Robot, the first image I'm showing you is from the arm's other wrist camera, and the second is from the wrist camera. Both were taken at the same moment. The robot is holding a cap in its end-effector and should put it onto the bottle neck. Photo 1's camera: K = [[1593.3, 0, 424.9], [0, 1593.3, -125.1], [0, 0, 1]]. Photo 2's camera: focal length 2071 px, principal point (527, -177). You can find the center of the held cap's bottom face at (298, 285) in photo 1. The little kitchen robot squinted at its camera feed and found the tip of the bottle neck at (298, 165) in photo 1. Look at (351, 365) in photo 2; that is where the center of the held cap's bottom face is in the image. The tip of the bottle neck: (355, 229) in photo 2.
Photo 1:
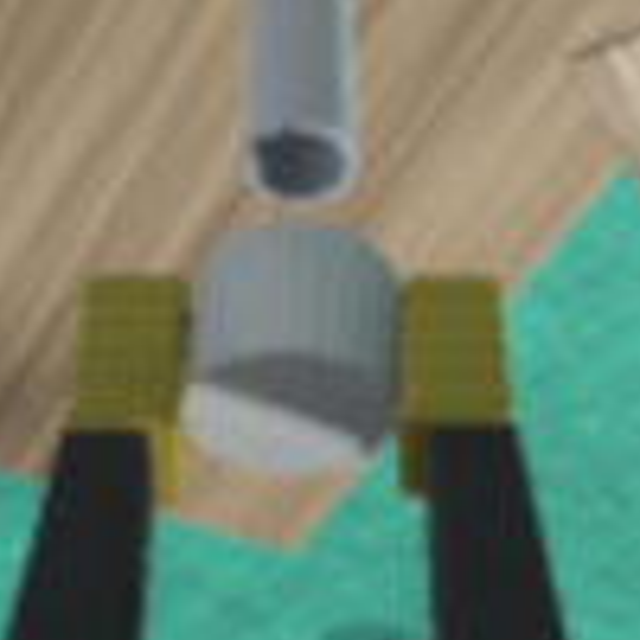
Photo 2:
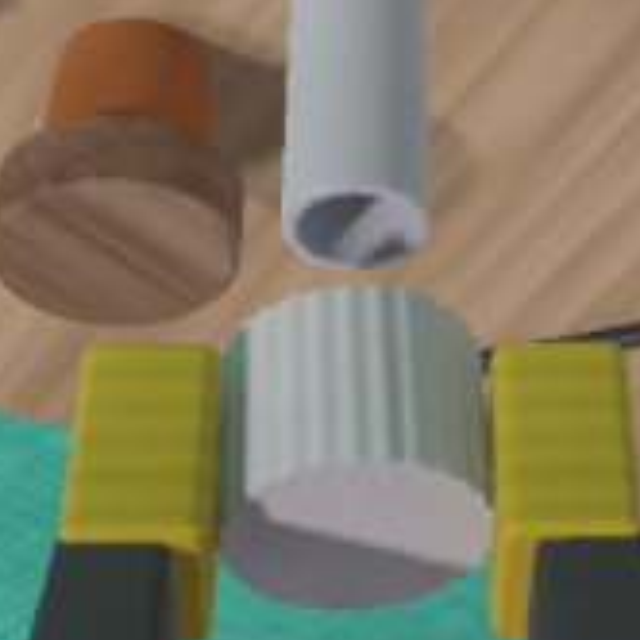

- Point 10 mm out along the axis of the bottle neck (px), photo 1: (297, 245)
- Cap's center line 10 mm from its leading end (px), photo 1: (291, 383)
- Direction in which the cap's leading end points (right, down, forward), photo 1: [0.00, -0.61, 0.79]
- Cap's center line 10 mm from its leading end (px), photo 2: (356, 495)
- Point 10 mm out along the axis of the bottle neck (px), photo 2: (353, 348)
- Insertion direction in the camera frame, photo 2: [-0.05, -0.70, 0.72]
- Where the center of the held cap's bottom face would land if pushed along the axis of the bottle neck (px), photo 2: (354, 211)
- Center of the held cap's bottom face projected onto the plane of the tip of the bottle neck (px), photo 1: (299, 182)
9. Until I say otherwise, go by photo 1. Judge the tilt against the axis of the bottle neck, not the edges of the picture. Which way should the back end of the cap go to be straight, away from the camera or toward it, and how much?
Toward the camera, 4 degrees.
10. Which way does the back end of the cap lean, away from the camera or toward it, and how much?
Away from the camera, 4 degrees.
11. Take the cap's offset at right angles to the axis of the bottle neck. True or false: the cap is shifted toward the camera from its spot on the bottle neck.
False
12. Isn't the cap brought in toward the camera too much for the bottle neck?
No
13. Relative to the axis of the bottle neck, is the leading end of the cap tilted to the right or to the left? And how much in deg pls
3 degrees right
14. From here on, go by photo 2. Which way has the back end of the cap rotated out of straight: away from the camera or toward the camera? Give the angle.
Toward the camera, 4°
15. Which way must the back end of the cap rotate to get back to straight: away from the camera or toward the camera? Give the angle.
Away from the camera, 4°
